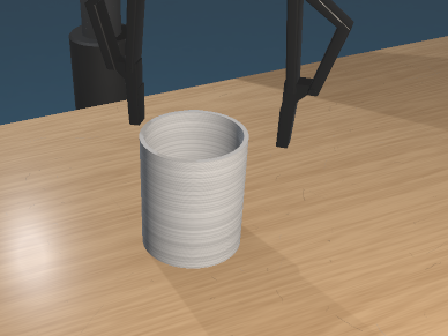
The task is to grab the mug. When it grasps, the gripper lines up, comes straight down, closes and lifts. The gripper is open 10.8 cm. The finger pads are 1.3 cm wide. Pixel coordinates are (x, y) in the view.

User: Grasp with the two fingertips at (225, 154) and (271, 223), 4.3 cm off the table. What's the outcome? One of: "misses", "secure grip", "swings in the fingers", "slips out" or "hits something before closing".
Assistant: slips out
